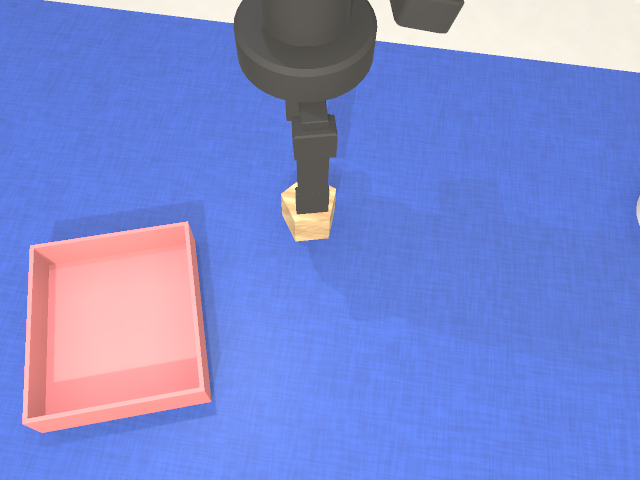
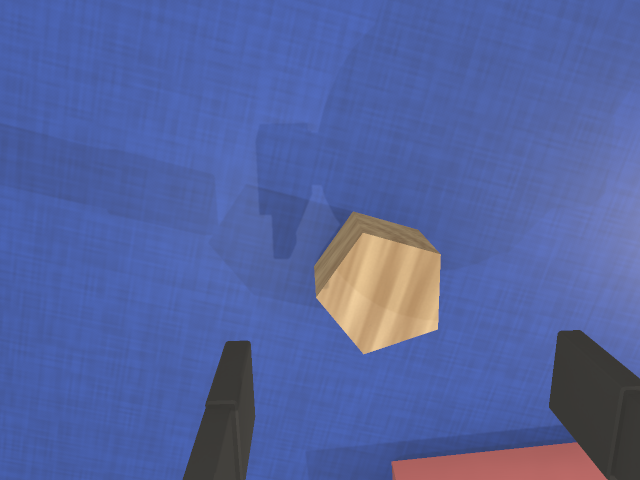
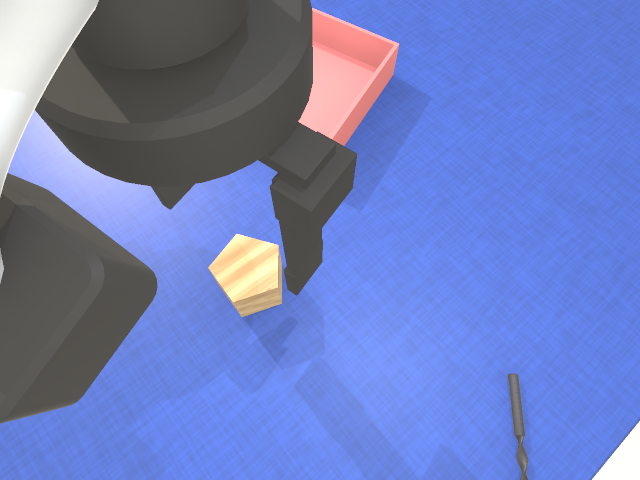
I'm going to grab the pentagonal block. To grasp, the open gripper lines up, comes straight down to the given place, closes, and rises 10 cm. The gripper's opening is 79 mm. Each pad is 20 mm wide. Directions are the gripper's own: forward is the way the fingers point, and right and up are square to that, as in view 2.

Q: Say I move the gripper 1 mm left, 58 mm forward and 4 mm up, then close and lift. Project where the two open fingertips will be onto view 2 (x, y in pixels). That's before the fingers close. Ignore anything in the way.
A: (265, 286) and (476, 280)

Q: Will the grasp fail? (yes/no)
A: no
